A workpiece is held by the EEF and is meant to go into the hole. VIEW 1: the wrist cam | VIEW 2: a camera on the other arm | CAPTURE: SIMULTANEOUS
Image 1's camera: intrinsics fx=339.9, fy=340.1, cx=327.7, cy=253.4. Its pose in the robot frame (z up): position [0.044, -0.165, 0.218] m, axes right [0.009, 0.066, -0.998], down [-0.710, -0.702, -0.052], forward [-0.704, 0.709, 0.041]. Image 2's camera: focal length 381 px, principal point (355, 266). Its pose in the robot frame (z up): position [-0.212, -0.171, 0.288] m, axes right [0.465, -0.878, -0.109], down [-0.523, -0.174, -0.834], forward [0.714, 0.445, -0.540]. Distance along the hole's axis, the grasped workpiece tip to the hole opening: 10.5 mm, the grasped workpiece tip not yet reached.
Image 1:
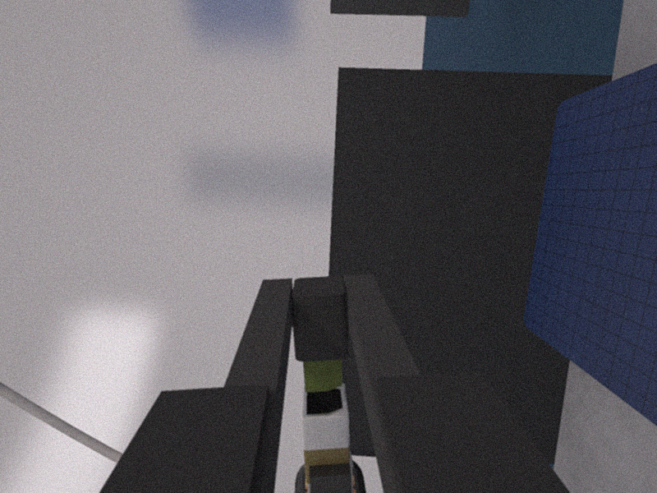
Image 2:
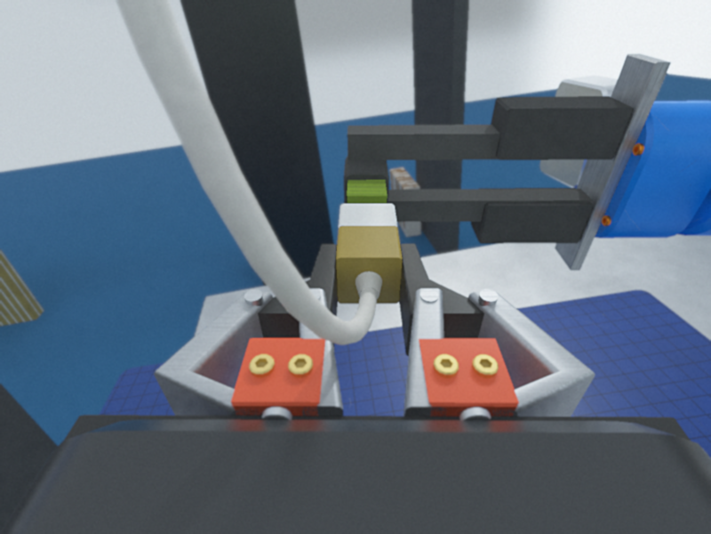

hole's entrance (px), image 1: (324, 399)
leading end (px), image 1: (323, 378)
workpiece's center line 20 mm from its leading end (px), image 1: (320, 334)
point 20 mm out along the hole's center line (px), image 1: (322, 358)
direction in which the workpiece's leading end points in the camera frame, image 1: [0.04, 0.95, 0.30]
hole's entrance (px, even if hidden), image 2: (367, 225)
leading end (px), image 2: (366, 212)
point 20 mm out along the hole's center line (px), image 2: (366, 200)
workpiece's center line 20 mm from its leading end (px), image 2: (366, 189)
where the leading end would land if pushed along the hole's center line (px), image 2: (367, 225)
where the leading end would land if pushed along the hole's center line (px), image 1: (324, 399)
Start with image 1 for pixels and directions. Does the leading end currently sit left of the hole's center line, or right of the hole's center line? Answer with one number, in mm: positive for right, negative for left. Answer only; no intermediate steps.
0
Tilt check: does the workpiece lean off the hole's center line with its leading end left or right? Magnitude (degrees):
0°
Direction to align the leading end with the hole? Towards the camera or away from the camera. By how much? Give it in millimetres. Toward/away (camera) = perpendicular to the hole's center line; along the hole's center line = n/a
0 mm
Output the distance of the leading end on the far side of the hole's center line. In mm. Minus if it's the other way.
0
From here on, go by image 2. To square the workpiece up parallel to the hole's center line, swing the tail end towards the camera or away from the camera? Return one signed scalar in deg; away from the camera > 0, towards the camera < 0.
0
